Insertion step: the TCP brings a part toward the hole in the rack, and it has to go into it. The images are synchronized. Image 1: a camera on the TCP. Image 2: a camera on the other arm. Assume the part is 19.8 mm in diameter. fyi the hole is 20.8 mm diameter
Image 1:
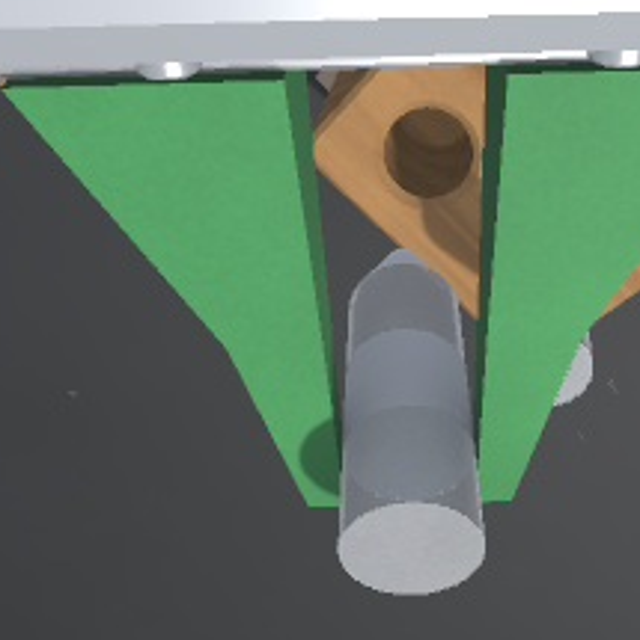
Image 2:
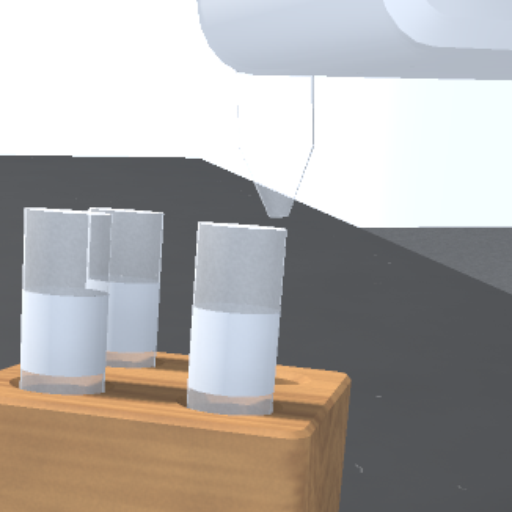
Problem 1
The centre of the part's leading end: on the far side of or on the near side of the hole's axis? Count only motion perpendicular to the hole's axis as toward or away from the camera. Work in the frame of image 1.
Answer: Far side
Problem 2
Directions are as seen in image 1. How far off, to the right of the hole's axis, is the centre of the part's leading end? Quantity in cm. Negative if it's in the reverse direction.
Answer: -0.18
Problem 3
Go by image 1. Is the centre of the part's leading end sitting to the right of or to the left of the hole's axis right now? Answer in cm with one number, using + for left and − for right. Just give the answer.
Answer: 0.18
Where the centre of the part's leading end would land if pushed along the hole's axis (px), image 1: [417, 169]
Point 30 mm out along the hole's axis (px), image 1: [418, 218]
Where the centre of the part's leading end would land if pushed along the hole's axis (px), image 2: [266, 373]
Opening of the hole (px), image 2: [264, 376]
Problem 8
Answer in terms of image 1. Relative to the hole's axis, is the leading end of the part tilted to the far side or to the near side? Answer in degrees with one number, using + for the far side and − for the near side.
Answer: -1.3
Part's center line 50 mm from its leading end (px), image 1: [408, 433]
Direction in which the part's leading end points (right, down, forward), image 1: [-0.03, -0.74, 0.67]
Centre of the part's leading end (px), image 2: [278, 216]
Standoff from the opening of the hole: 4.20 cm
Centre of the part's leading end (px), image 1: [402, 259]
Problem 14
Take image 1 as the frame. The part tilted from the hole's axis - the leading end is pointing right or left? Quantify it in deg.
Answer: Left, 6.2 deg
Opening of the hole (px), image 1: [427, 158]
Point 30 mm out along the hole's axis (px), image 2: [273, 263]
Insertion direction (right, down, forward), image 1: [0.07, -0.71, 0.70]
